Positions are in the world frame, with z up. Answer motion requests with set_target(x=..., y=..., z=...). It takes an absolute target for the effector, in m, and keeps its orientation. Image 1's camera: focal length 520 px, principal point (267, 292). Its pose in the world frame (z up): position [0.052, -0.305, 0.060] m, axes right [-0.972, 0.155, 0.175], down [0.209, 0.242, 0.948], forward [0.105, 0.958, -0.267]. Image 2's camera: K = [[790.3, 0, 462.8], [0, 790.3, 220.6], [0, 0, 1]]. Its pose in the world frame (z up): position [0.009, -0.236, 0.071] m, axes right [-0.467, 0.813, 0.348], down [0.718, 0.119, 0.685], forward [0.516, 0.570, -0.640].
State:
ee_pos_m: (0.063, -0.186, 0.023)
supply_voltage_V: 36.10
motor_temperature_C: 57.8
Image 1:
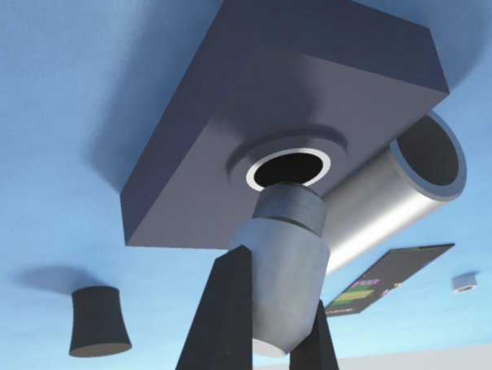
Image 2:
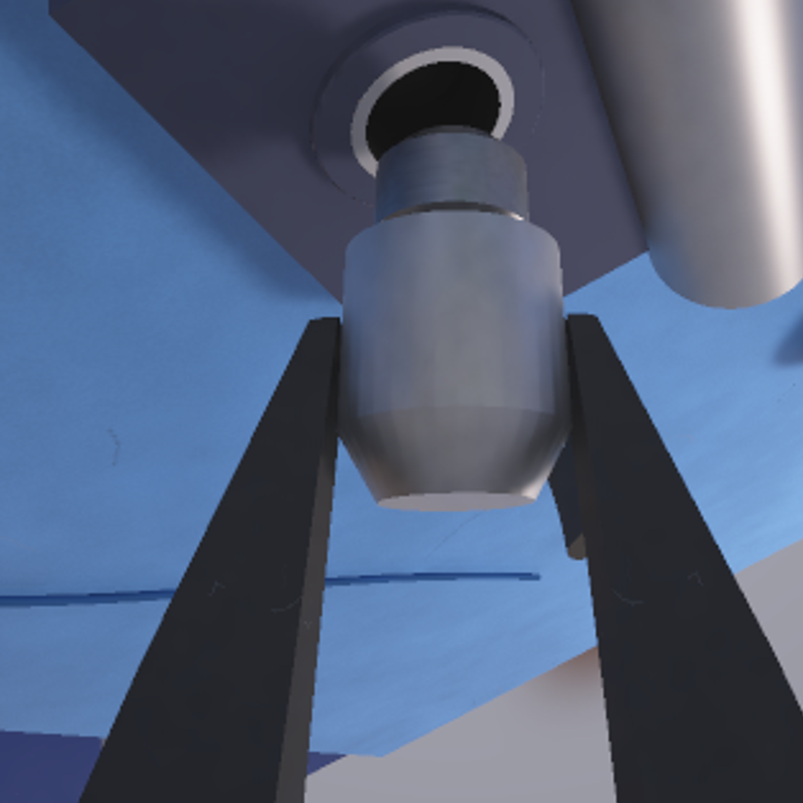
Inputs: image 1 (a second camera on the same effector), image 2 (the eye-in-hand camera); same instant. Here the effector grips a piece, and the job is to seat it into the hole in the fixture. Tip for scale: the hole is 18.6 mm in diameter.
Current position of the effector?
(0.063, -0.186, 0.023)
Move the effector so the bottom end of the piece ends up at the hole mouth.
set_target(x=0.064, y=-0.185, z=0.015)
